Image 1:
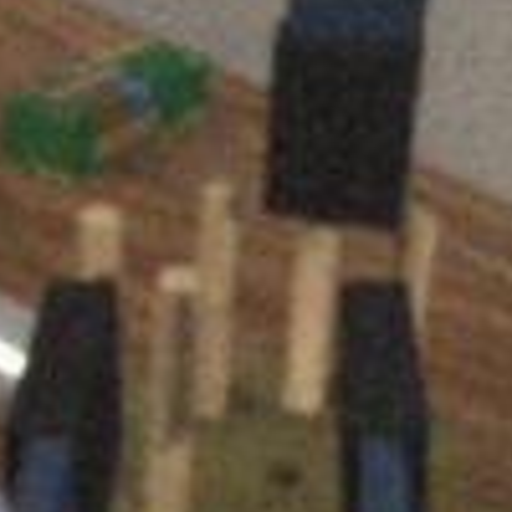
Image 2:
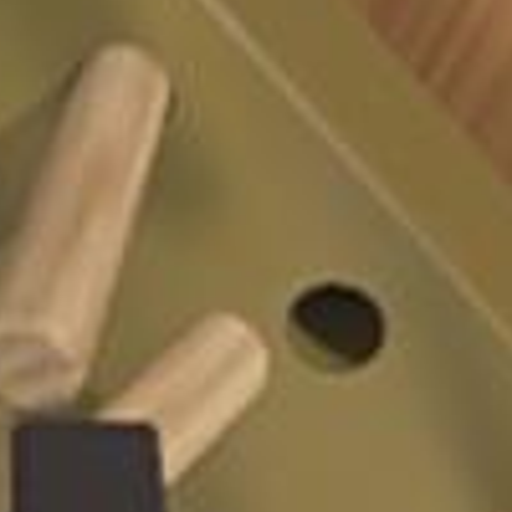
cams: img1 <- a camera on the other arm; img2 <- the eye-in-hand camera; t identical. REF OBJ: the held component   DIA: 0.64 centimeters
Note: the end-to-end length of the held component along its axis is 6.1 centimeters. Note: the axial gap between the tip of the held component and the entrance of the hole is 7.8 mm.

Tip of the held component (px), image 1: (300, 410)
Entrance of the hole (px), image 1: (283, 472)
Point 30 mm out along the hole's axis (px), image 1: (299, 310)
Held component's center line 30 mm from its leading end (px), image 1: (321, 230)
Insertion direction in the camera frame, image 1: [-0.08, 0.92, 0.38]
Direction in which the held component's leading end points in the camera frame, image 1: [-0.11, 0.99, 0.07]
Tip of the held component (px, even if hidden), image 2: (227, 353)
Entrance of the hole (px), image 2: (335, 328)
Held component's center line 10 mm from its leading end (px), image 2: (165, 414)
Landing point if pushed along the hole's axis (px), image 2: (238, 303)
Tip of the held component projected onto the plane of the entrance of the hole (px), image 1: (296, 450)
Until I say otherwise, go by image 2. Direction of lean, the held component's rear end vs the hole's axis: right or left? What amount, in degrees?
Left, 18°
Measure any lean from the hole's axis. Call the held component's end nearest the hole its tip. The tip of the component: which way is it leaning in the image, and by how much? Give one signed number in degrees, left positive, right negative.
-18°
